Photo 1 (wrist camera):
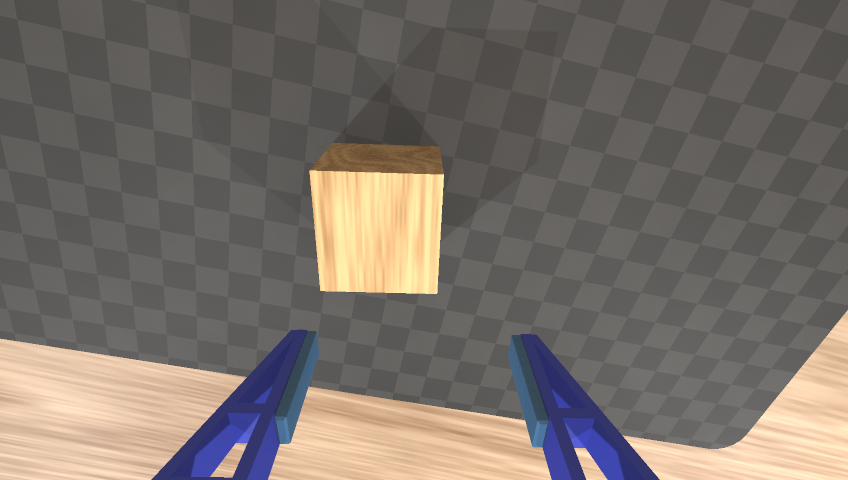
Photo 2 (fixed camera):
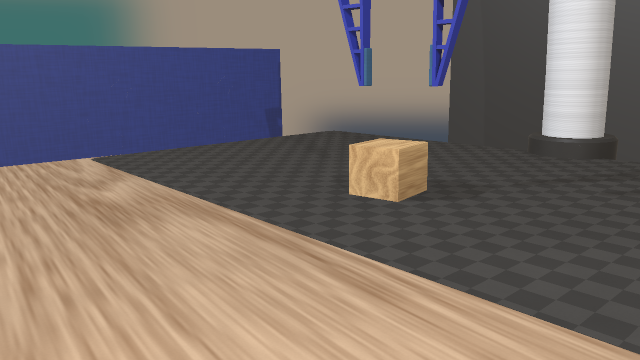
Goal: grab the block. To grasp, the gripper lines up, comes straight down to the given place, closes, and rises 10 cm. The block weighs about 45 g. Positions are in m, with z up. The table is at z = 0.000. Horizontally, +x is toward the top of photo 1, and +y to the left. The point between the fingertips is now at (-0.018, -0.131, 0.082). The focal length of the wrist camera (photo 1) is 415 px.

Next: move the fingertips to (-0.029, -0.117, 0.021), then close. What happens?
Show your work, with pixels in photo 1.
Open fingertips: (321, 262) and (444, 265)
Their height above the table: 0.021 m
Way in: clear.
The fingers overlap it by 0.018 m from their tips.
Width at the pads: 0.042 m
Once gripped, the pads press on it head-on.
Weight: about 45 g
Center of mass: (382, 215), 0.022 m horizontally from the middle of where it's gripped
The pads can hold that.
Answer: It's held firmly, and lifts cleanly.
